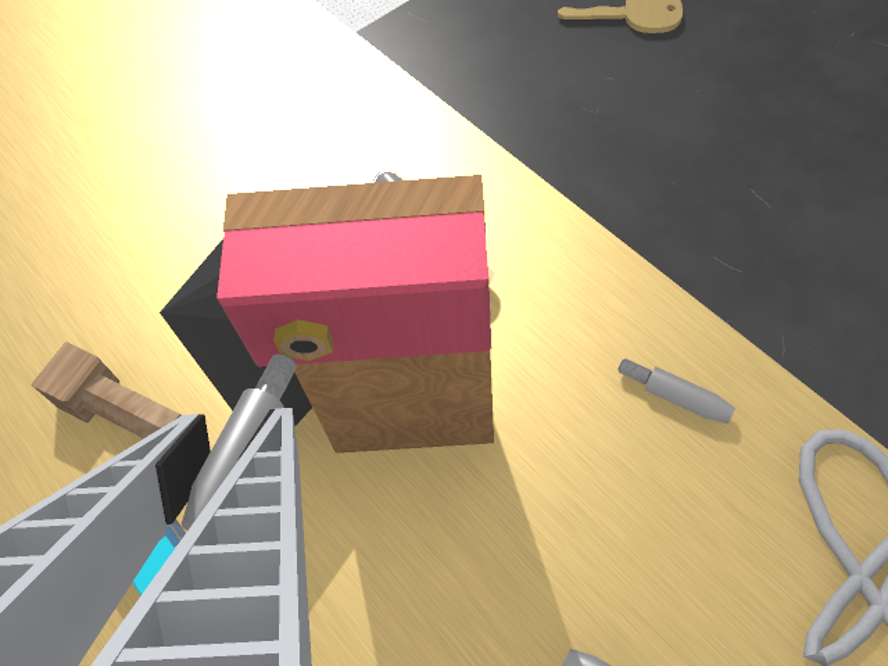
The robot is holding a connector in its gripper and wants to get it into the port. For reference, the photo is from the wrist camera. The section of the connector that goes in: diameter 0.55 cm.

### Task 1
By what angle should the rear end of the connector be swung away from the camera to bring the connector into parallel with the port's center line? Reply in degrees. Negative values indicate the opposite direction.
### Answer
+4.7
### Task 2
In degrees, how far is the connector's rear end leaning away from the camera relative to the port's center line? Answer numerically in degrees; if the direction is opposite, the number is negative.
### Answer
-4.7
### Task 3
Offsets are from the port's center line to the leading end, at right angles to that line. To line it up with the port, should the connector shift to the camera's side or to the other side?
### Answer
the camera's side
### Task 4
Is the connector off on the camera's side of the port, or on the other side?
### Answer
the other side
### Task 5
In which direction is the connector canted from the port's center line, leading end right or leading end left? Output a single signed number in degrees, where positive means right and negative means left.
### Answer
+20.5
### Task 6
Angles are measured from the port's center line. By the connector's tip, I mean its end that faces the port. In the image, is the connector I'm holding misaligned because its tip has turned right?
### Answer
Yes
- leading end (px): [285, 359]
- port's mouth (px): [303, 346]
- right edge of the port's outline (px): [317, 347]
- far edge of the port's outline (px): [303, 353]
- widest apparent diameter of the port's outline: 28 px
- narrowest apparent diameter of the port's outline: 13 px
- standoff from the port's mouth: 2 mm
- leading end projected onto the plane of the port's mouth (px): [286, 351]
